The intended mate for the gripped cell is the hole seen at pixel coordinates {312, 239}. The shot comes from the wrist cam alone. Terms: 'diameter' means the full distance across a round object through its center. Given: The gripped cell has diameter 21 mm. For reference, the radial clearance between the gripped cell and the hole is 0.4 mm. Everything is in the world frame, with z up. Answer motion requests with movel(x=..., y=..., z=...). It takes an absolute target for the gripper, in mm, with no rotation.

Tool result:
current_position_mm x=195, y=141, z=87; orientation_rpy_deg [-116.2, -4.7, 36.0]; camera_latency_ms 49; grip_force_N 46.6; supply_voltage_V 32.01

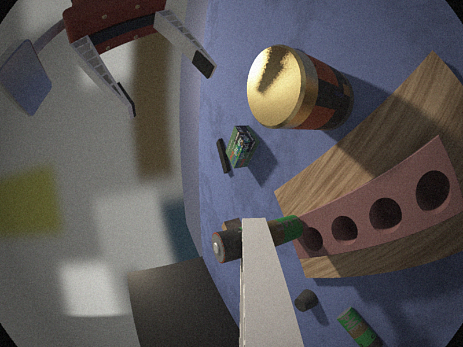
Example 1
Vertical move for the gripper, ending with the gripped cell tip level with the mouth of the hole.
movel(x=195, y=141, z=83)
